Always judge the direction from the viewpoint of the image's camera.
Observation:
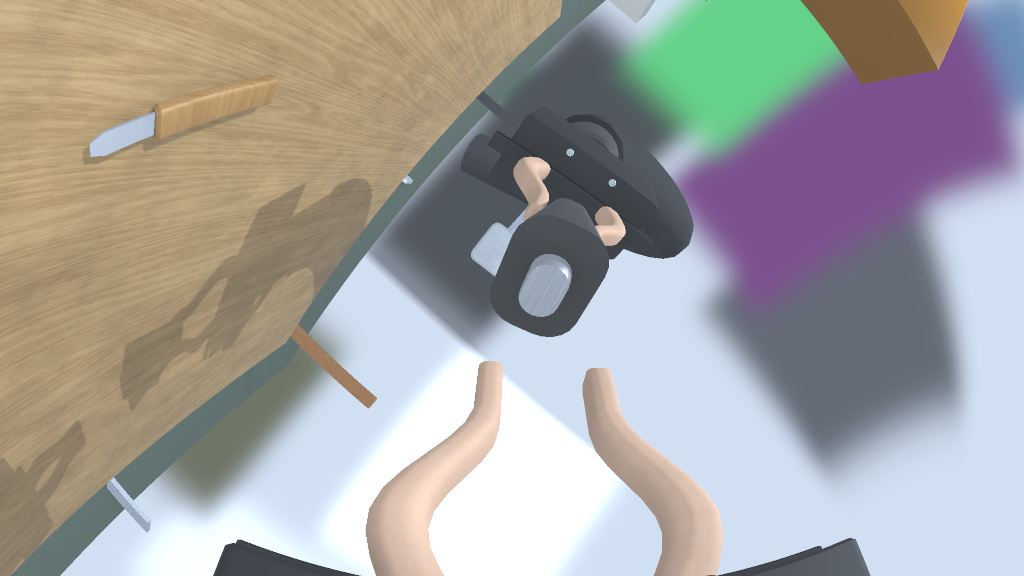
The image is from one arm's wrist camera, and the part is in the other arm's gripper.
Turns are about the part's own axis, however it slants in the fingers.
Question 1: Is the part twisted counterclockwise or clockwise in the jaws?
Counterclockwise

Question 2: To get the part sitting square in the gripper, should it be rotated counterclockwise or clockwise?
Clockwise
